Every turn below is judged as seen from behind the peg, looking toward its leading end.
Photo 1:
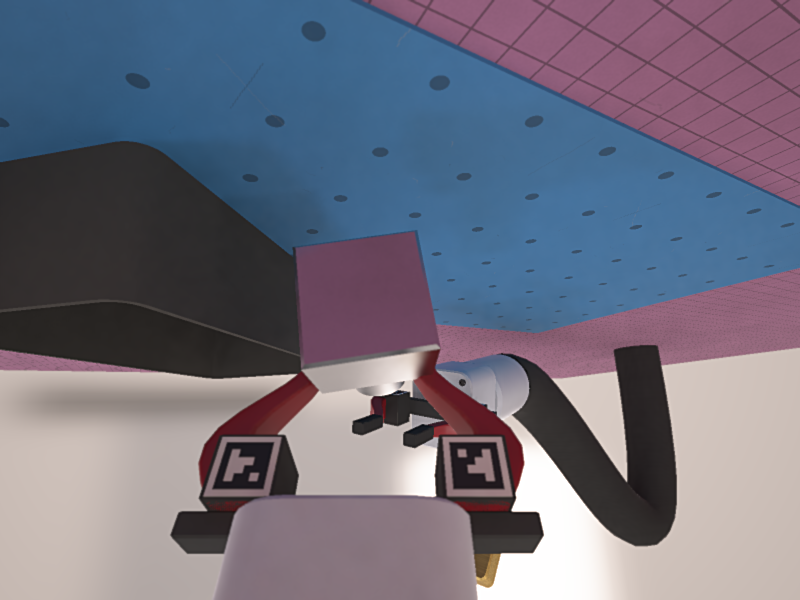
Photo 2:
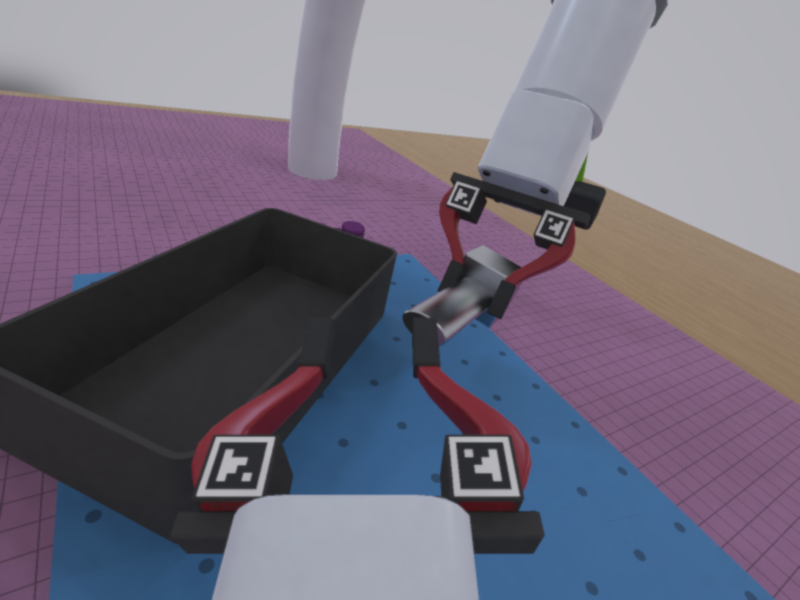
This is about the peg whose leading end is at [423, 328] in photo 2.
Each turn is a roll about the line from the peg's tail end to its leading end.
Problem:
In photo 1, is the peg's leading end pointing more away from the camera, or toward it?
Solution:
Away
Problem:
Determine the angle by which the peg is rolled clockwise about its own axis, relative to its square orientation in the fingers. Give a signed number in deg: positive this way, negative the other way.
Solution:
-8.9
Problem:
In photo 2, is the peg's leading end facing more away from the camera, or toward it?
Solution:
Toward
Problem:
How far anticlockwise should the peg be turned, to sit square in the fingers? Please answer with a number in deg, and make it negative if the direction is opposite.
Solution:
-8.9
